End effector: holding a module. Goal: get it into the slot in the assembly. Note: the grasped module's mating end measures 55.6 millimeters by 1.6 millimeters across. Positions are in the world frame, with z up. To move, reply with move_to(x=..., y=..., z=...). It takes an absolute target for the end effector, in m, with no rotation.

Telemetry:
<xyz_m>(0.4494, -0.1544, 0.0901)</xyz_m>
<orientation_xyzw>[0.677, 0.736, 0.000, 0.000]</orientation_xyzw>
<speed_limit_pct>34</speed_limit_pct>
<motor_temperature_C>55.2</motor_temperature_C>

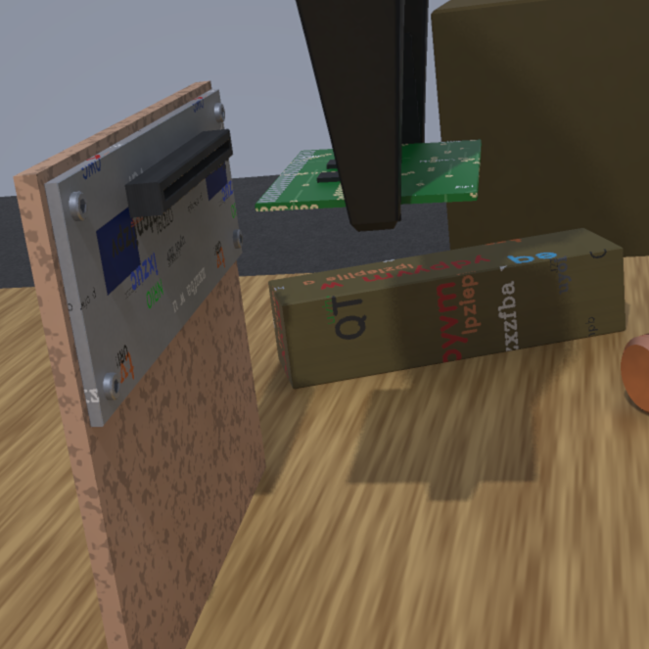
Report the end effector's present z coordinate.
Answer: 0.0901
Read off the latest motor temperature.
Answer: 55.2 C
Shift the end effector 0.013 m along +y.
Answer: move_to(x=0.4494, y=-0.1414, z=0.0901)
